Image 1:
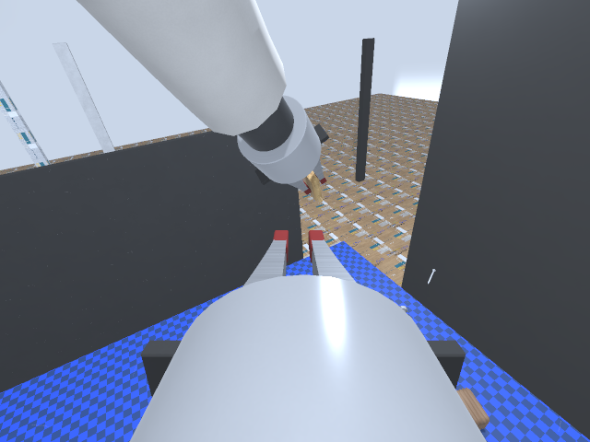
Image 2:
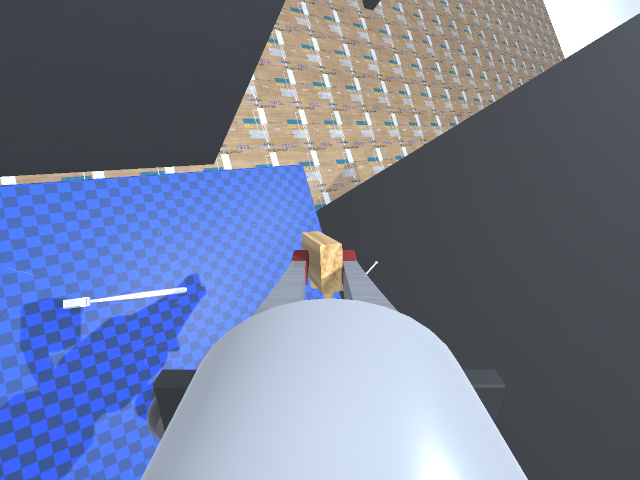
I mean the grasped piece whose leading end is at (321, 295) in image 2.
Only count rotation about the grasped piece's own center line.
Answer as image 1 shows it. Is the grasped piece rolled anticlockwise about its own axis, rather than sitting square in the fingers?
No
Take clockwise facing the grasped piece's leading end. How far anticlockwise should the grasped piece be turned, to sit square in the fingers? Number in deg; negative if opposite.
+16
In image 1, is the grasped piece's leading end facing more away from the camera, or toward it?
Toward
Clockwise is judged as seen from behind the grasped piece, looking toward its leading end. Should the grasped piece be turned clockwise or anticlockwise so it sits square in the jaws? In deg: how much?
16° clockwise
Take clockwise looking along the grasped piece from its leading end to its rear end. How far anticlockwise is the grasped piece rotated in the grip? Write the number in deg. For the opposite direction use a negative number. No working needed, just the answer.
-16
